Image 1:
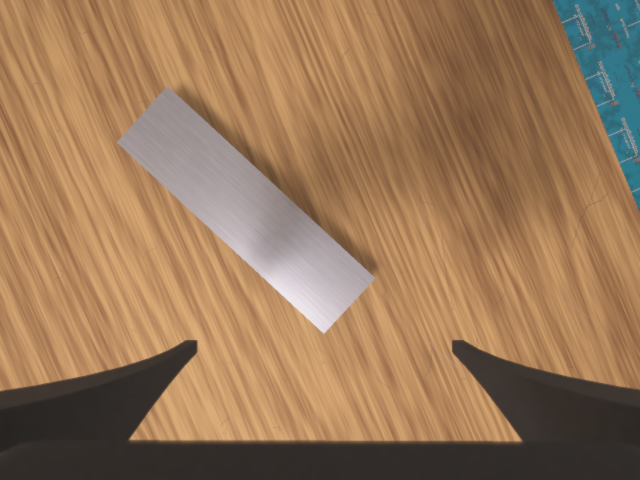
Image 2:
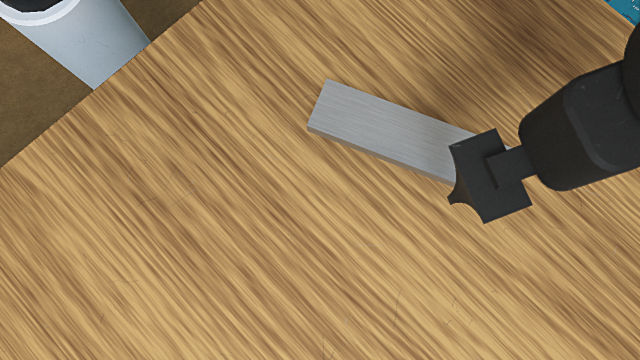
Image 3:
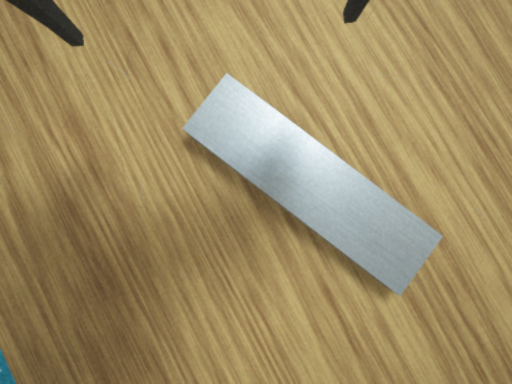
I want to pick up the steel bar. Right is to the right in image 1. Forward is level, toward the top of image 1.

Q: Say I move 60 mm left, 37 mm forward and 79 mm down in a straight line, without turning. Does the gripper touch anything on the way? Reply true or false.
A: true
